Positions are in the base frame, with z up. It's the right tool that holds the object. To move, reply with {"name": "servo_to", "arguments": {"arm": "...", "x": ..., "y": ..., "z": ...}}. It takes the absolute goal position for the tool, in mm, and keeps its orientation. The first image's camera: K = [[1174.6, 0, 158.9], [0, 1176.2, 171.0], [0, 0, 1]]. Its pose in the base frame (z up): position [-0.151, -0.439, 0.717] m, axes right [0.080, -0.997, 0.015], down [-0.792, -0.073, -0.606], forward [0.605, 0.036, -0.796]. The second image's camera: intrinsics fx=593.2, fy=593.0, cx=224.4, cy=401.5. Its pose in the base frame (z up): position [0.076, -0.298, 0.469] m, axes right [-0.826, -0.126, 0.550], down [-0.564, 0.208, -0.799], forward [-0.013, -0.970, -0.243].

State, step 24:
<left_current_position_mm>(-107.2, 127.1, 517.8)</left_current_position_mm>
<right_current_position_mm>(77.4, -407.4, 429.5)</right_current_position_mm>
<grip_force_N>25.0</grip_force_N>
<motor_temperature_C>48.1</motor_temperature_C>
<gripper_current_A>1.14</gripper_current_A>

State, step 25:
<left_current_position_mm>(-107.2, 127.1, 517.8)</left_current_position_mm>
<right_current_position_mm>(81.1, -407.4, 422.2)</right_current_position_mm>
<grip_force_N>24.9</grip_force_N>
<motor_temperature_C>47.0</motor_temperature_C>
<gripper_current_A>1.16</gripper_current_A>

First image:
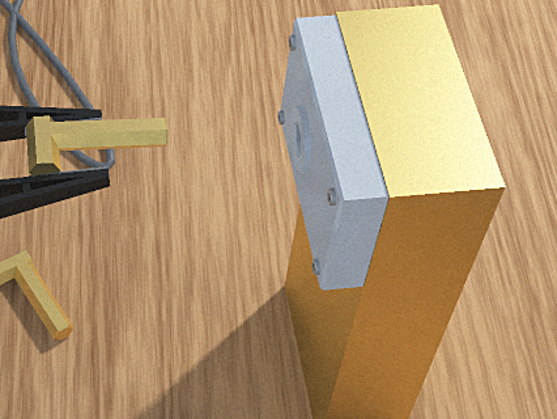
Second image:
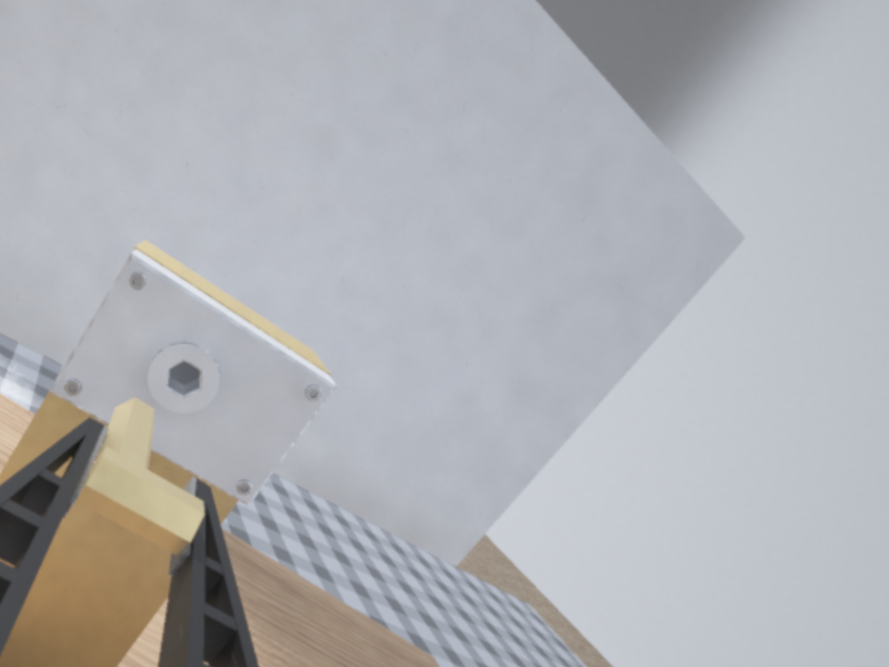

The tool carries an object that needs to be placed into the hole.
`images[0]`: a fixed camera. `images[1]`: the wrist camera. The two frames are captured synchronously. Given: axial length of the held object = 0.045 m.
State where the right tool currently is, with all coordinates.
(81.1, -407.4, 422.2)
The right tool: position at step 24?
(77.4, -407.4, 429.5)
